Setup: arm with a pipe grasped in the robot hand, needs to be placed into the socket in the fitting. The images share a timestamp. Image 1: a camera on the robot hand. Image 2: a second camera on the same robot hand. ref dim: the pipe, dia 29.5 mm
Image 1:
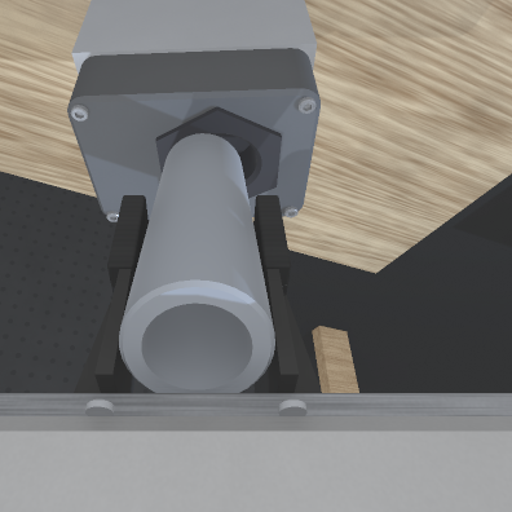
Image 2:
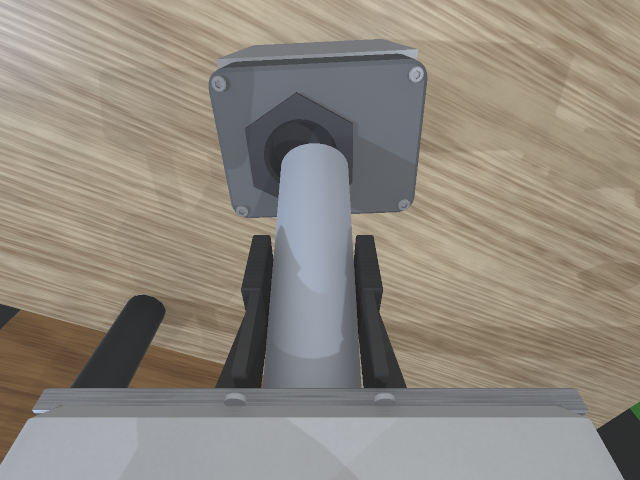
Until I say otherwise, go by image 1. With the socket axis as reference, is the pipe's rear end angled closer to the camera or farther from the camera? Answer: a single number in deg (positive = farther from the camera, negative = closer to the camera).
-24.9

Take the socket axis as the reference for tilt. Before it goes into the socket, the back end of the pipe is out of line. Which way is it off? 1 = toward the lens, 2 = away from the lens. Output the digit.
1

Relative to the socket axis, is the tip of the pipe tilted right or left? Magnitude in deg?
Left, 0.2 degrees

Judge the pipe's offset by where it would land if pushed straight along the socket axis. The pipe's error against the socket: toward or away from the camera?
Toward

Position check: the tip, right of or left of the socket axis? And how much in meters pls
Left, 0.0062 m

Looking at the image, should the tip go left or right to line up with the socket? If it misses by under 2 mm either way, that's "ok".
Right
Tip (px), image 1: [203, 171]
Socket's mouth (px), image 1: [219, 165]
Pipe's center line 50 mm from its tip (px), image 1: [201, 234]
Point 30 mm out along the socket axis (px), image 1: [220, 226]
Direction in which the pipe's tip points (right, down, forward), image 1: [0.00, -0.41, 0.91]
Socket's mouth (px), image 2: [300, 157]
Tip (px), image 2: [314, 169]
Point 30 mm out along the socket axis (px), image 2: [297, 183]
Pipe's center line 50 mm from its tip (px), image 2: [313, 269]
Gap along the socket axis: 0.0063 m
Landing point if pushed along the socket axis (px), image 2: [314, 164]
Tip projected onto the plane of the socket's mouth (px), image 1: [203, 159]

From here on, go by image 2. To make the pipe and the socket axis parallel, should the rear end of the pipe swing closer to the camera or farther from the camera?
Closer

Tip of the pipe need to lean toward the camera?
No

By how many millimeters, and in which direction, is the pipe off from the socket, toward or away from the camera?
2.7 mm away from the camera
